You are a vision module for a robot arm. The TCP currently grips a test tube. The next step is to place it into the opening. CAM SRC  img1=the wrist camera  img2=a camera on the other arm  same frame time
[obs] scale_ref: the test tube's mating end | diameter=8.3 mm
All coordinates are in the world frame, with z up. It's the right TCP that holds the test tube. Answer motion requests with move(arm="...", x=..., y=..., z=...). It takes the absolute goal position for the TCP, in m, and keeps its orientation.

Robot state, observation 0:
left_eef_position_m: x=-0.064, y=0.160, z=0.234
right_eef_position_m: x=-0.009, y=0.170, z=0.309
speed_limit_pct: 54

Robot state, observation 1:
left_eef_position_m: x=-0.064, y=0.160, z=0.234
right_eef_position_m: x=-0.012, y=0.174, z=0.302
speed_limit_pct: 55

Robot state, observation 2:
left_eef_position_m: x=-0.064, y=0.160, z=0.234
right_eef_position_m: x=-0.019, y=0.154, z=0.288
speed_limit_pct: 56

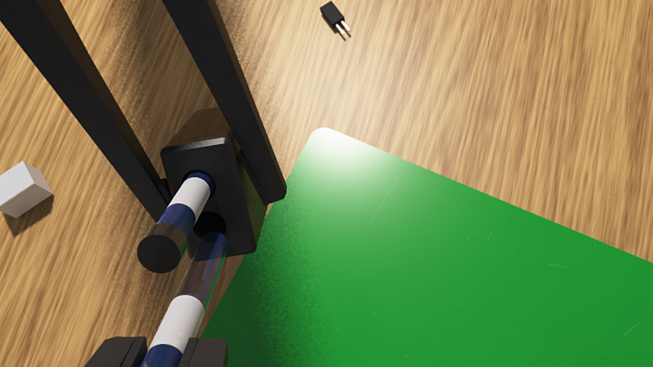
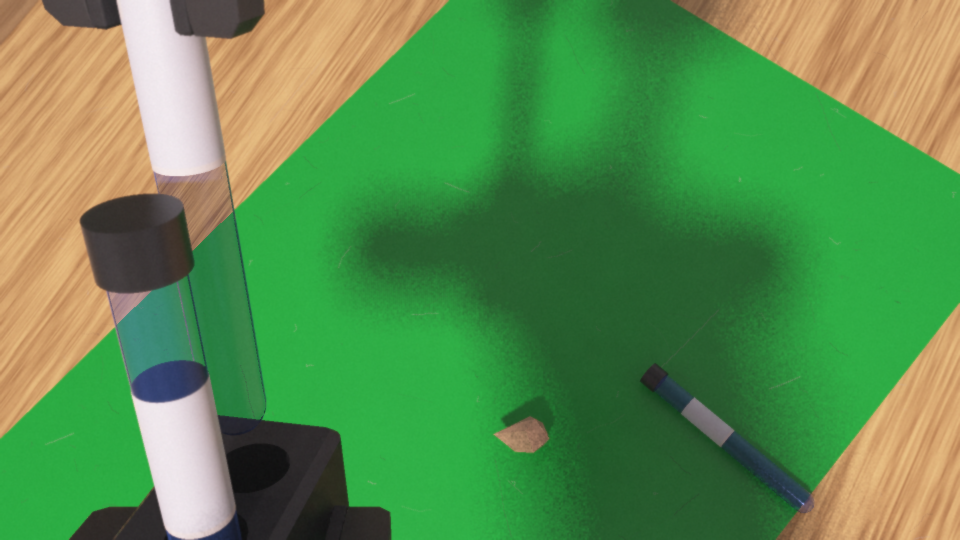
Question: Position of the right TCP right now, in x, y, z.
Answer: x=-0.019, y=0.154, z=0.288
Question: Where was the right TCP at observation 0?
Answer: x=-0.009, y=0.170, z=0.309
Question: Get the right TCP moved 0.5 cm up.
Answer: move(arm="right", x=-0.019, y=0.154, z=0.293)
